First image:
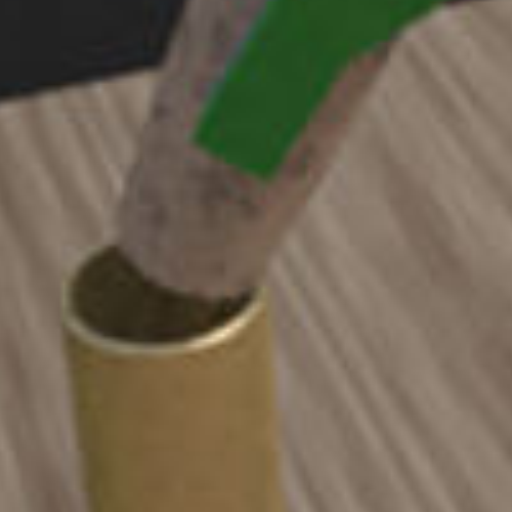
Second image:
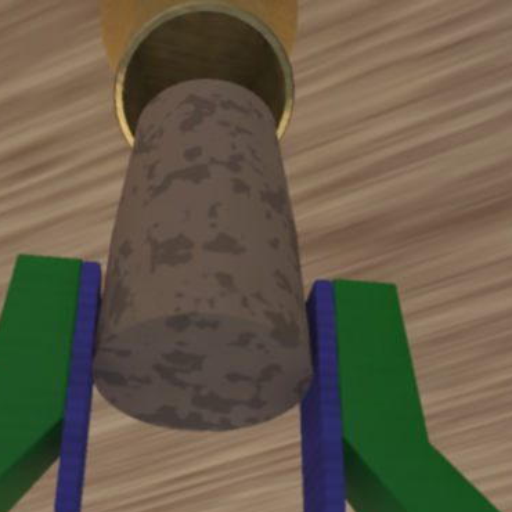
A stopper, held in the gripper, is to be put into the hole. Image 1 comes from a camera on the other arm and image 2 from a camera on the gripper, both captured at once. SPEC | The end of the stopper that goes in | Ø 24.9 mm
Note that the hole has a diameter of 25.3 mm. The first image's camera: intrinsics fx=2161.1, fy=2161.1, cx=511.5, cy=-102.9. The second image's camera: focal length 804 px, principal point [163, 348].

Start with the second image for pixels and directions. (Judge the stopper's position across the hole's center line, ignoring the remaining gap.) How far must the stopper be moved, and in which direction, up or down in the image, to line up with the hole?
4.1 mm up

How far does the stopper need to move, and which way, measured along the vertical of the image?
4.1 mm toward the top

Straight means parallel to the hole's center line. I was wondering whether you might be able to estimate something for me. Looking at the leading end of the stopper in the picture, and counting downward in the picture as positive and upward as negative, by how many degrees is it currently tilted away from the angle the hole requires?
-24°

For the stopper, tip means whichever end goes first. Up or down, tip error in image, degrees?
Up 24°

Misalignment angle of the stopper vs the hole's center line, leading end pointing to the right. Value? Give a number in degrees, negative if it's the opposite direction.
1

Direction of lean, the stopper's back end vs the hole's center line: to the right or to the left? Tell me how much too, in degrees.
1° left
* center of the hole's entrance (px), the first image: [163, 285]
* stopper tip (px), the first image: [189, 242]
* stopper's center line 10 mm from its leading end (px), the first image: [215, 186]
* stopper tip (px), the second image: [205, 137]
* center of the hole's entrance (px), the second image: [203, 98]
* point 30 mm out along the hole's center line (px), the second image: [207, 160]
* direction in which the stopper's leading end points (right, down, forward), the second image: [0.04, -0.82, 0.56]
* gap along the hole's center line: 6.6 mm
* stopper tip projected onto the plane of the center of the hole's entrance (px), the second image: [205, 125]
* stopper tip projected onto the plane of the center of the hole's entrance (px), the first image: [193, 282]

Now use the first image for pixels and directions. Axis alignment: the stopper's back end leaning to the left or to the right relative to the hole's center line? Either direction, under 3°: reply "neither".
right

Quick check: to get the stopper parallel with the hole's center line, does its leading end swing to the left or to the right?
right
